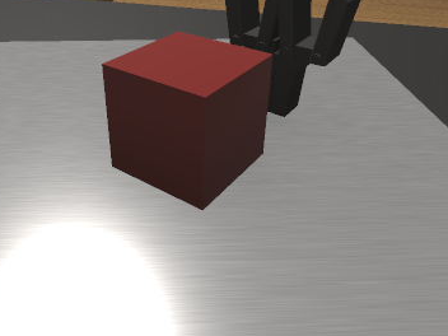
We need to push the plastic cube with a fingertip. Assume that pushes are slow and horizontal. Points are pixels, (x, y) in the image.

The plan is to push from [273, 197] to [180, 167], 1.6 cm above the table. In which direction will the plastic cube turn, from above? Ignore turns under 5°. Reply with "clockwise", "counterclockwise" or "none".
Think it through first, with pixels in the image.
In the image, it goes mostly left.
The center of mass is at [189, 112]. Projected to the push's height, it's at [189, 129].
The push's line passes below the center of mass.
Pushing left, below the center of mass, turns it clockwise.
Answer: clockwise
